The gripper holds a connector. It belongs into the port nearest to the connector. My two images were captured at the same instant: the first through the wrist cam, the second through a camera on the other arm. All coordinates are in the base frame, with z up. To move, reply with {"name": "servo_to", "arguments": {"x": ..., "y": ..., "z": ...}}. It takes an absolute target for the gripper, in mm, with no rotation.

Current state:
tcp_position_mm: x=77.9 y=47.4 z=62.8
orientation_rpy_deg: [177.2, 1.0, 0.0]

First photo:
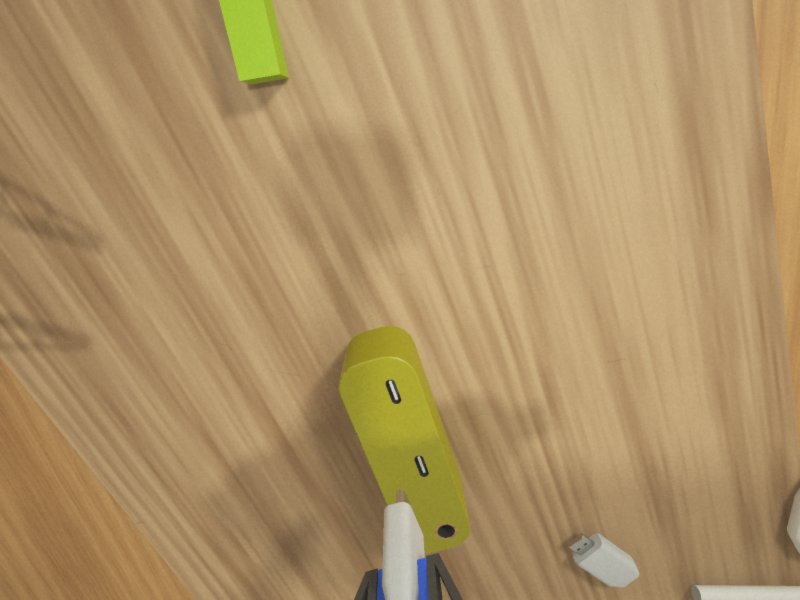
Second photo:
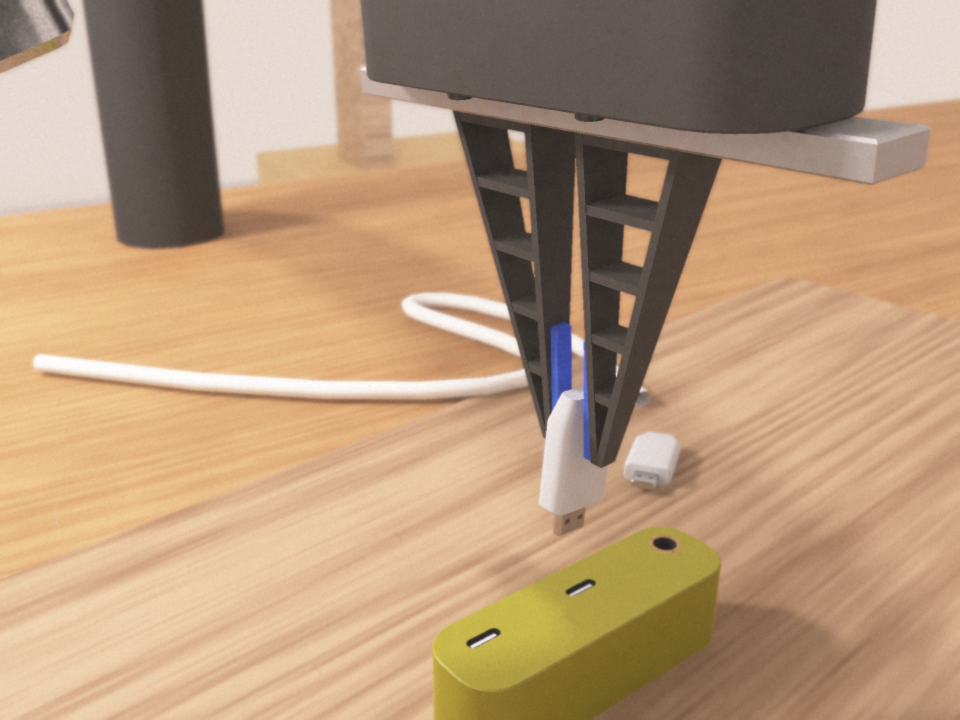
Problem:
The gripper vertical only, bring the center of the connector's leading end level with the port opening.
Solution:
{"name": "servo_to", "arguments": {"x": 77.9, "y": 47.4, "z": 41.7}}
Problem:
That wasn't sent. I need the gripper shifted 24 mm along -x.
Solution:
{"name": "servo_to", "arguments": {"x": 53.9, "y": 47.4, "z": 62.8}}
